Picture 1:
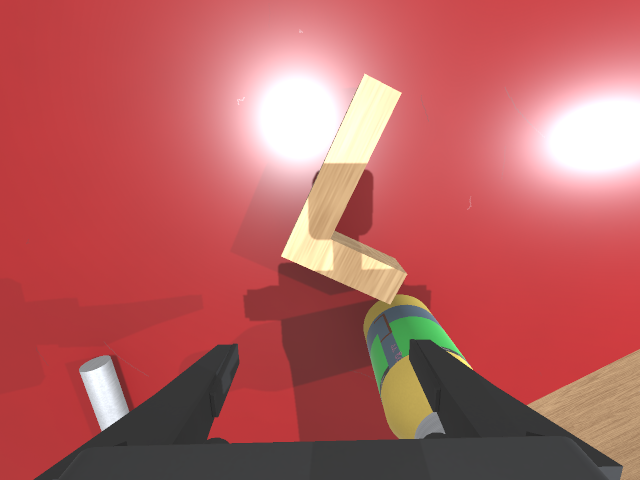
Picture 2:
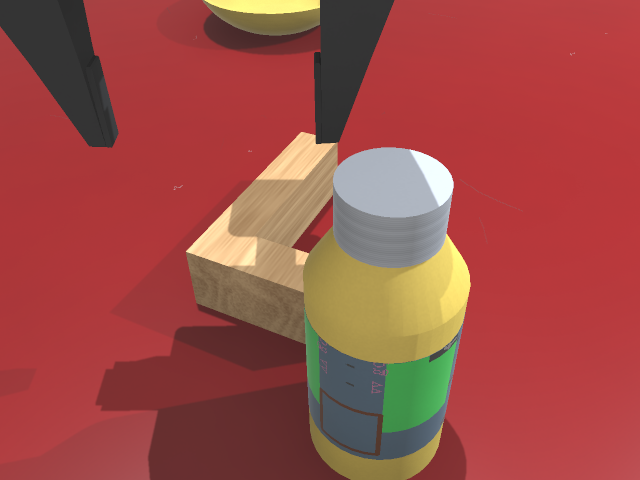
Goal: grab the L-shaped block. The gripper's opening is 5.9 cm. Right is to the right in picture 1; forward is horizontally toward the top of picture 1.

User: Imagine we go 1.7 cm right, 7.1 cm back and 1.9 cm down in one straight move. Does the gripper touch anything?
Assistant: Yes
